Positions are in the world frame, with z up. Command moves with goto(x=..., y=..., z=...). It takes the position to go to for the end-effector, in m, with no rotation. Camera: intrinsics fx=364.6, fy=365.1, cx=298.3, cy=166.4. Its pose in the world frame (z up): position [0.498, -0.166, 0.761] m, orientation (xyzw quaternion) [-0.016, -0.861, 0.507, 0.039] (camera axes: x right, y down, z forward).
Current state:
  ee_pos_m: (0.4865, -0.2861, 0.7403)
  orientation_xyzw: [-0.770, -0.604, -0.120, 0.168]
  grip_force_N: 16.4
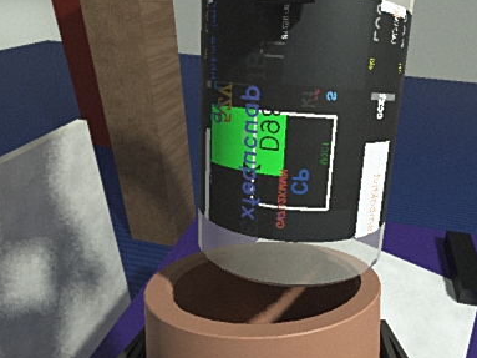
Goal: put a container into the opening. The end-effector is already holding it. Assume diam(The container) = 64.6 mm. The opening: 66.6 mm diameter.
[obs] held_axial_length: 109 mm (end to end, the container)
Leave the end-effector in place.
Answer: goto(x=0.4865, y=-0.2861, z=0.7403)
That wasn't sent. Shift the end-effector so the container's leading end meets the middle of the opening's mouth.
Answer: goto(x=0.4952, y=-0.2834, z=0.7266)
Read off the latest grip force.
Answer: 16.4 N
